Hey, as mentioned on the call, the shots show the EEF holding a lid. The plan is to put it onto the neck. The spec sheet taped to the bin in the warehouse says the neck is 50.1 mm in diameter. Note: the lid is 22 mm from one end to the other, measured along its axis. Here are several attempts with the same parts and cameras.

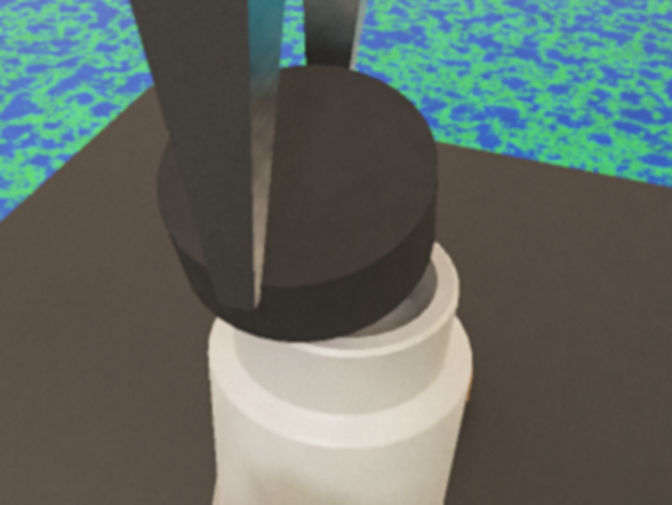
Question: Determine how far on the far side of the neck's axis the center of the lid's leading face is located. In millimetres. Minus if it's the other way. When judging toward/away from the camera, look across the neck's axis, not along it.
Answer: +3
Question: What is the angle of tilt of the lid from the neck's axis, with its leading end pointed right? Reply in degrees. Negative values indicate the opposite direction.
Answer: +6
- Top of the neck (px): (342, 272)
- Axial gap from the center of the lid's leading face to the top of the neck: 9 mm

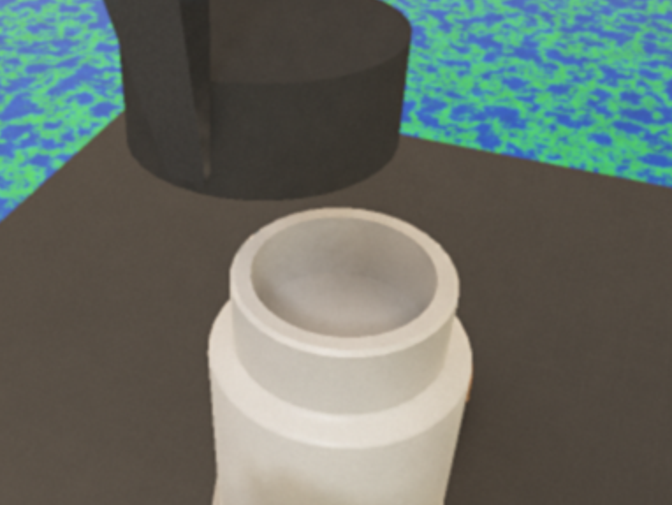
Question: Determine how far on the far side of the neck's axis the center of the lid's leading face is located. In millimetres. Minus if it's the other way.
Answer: +6
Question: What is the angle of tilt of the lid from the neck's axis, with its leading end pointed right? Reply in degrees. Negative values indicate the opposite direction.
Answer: -1
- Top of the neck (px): (342, 272)
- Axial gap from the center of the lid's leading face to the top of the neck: 32 mm

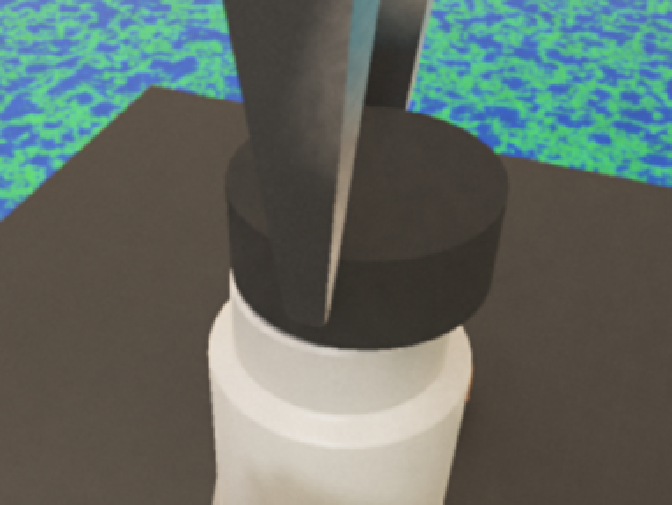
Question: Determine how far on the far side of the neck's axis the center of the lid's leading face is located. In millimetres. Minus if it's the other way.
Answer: -1
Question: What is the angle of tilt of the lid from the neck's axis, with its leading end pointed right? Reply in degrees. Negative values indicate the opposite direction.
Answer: +1
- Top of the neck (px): (342, 272)
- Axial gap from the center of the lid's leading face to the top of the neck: 5 mm

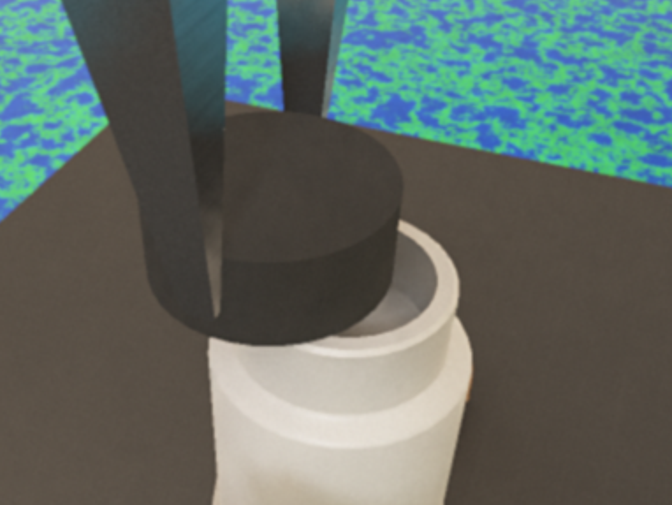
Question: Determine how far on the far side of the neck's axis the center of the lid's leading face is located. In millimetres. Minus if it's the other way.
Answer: +3
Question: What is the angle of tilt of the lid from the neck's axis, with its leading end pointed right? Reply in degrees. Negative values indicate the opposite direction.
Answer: 0
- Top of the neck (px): (342, 272)
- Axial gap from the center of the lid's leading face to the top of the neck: 1 mm

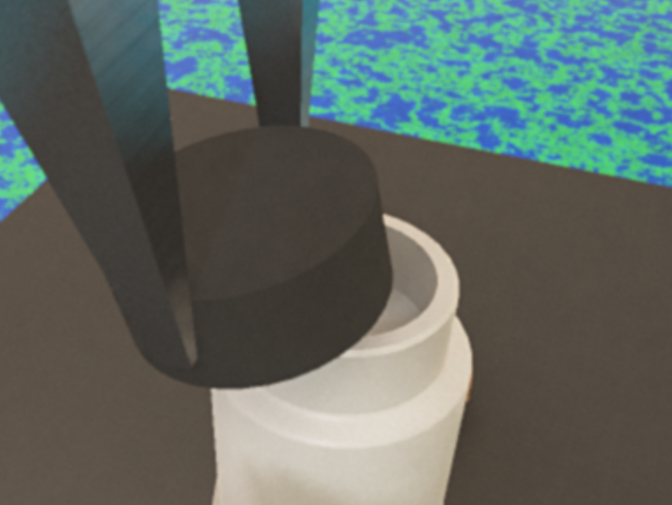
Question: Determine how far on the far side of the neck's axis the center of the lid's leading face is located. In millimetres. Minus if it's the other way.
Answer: -13
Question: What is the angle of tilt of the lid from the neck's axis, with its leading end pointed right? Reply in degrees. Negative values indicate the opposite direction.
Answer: +12
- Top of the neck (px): (342, 272)
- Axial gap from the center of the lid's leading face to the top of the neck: 6 mm

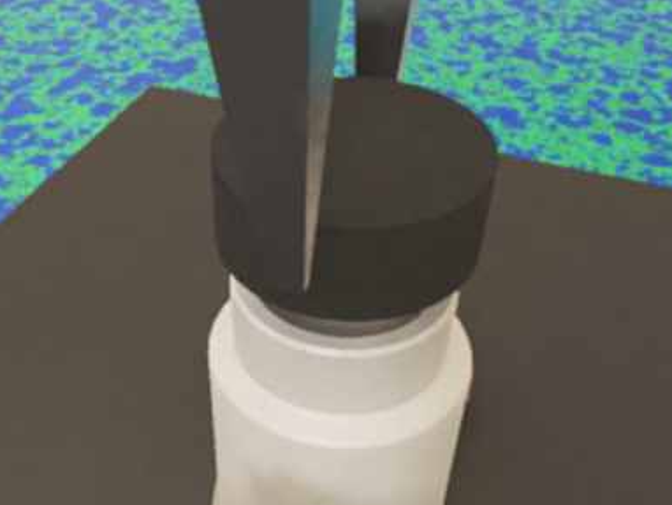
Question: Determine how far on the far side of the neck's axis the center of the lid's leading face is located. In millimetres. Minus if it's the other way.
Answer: 0
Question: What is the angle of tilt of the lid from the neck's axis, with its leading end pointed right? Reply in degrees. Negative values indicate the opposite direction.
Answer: 0
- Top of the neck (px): (342, 272)
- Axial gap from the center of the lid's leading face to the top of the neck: 11 mm

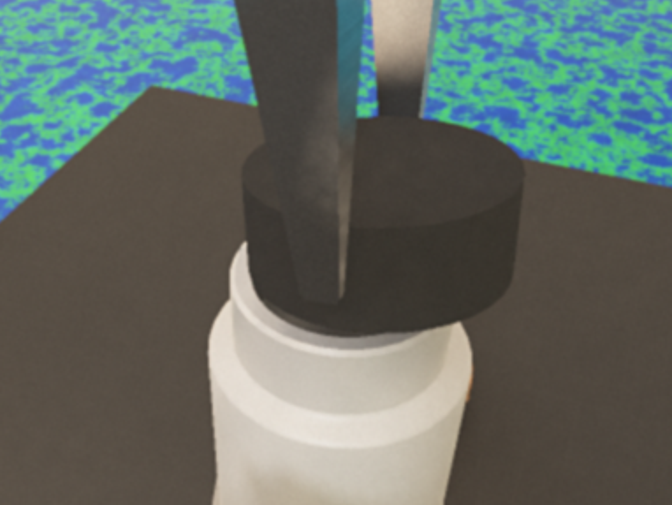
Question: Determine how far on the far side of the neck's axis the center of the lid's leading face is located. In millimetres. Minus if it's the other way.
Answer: -2
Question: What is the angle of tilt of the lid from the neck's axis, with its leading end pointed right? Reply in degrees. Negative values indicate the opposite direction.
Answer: +4
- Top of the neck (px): (342, 272)
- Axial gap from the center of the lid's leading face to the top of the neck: 5 mm

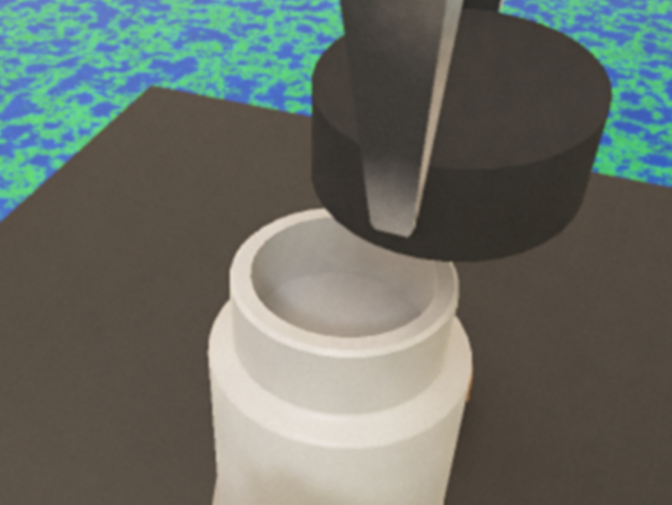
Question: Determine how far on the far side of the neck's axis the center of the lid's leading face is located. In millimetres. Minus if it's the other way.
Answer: +11
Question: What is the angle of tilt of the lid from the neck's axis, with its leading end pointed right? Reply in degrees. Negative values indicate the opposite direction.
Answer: +1
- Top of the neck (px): (342, 272)
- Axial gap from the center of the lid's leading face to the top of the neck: 21 mm
